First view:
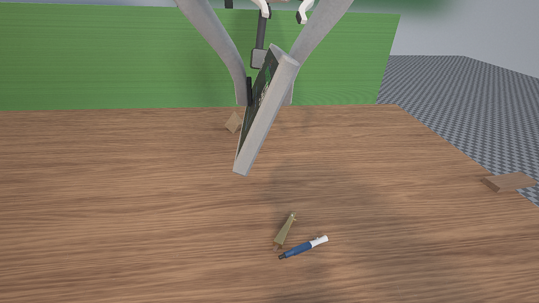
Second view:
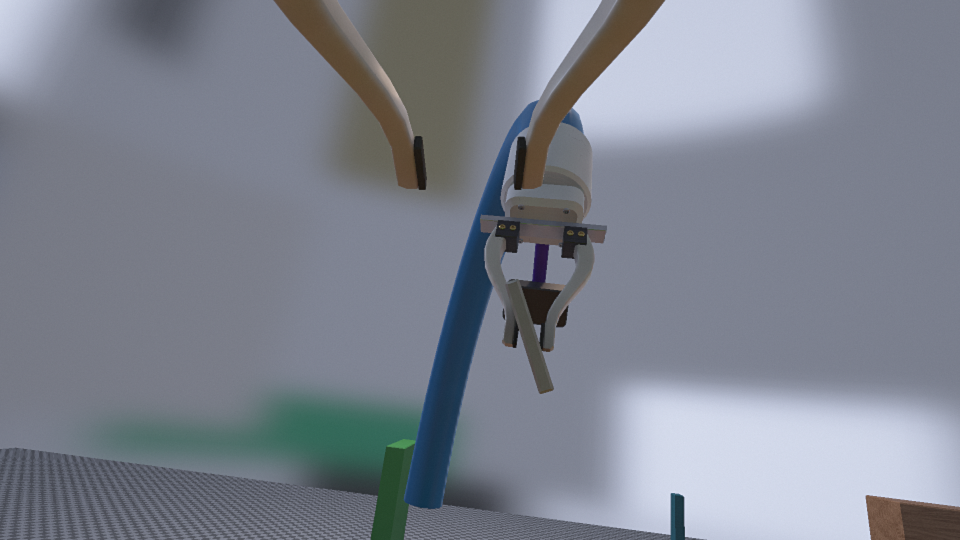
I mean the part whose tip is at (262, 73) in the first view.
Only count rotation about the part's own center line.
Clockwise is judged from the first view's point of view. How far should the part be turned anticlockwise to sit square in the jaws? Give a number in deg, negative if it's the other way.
24
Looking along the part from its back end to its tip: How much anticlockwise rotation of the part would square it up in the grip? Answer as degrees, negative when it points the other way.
24
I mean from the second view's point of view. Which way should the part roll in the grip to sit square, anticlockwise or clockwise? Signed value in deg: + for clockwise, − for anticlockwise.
24
